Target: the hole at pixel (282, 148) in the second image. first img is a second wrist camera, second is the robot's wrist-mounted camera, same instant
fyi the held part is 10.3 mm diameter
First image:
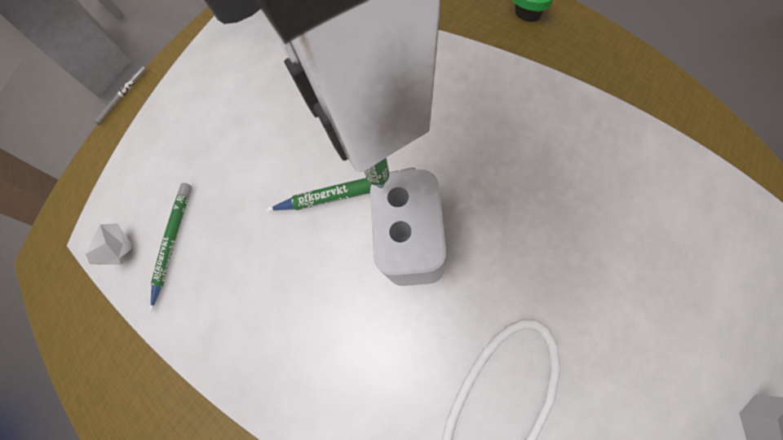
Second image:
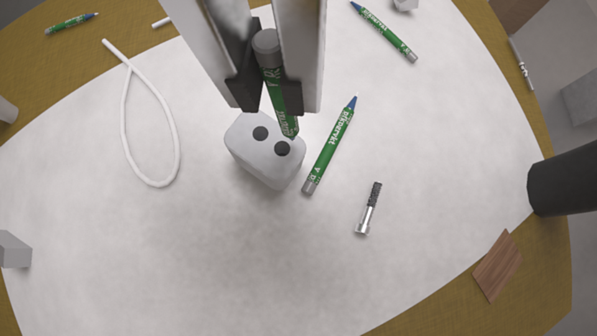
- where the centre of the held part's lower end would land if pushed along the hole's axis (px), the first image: (383, 192)

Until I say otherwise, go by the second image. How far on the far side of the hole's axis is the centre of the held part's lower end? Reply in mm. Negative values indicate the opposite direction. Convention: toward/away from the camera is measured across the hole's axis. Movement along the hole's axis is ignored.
4

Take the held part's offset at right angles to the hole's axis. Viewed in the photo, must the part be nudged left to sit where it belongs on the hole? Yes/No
Yes

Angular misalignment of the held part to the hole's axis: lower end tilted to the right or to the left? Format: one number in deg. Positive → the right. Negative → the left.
6.8

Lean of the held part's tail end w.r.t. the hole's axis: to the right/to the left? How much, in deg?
6.8° left
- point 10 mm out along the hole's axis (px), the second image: (282, 144)
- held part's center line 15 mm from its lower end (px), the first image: (378, 179)
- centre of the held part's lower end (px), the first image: (381, 188)
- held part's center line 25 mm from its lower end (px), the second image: (289, 127)
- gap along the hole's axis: 5 mm
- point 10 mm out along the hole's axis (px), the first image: (395, 189)
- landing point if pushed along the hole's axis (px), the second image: (292, 143)
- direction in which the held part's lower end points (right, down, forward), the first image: [0.06, 0.21, 0.98]
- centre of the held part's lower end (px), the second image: (293, 140)

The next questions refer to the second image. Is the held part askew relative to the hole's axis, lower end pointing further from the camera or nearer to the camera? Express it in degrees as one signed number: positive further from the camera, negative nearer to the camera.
0.7
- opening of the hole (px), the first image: (397, 197)

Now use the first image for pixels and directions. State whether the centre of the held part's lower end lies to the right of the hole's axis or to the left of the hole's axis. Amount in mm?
6 mm left

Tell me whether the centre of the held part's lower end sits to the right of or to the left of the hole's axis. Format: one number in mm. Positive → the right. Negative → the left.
-6
